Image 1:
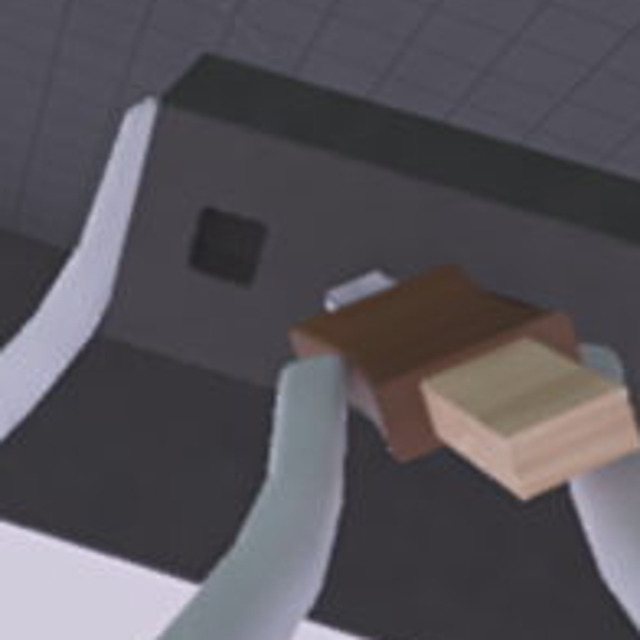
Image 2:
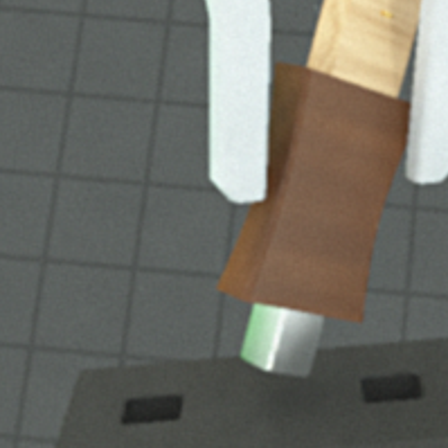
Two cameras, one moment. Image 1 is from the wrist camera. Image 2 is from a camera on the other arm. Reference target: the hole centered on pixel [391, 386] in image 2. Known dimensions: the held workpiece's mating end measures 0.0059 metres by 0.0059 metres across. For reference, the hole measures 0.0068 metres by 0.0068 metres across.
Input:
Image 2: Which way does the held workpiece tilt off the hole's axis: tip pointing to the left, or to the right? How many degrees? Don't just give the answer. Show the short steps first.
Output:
Tip at (274, 367)
30 mm back along its center line: (347, 100)
If it were straight, that would be at (245, 97)
The difference has a component of 100.8 px to the right
At about 9.67 px/mm, that's 100.8 / 9.67 = 10.4 mm
Its tail end leans asin(10.4 / 30) = 20° that way, so its tip points to the left
=> Left, 20°
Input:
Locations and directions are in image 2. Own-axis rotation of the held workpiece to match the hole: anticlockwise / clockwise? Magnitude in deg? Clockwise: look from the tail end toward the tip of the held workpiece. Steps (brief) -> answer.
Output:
Across its tip, its midline runs from (252, 364) to (294, 370)
Matched to the hole, that would run from (248, 360) to (299, 374)
So it's rolled about 33° anticlockwise
=> Clockwise, 33°
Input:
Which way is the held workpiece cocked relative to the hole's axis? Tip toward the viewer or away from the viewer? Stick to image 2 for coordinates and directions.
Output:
Toward
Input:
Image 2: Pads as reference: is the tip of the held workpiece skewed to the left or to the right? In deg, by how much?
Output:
Left, 20°
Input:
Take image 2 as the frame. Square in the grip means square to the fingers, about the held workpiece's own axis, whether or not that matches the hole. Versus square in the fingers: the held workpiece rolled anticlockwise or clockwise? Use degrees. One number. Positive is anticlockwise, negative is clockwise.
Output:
15
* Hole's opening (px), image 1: (495, 329)
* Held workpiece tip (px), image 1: (360, 310)
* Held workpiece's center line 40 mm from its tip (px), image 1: (524, 412)
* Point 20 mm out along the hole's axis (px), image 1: (485, 413)
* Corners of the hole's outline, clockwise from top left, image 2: (359, 375), (418, 370), (425, 397), (364, 402)
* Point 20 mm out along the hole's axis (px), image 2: (382, 217)
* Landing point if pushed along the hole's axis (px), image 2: (277, 399)
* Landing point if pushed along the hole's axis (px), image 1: (365, 296)
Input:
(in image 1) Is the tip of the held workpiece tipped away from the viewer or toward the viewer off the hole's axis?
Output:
Away
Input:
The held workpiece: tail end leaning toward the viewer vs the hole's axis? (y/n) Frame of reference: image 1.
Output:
Yes
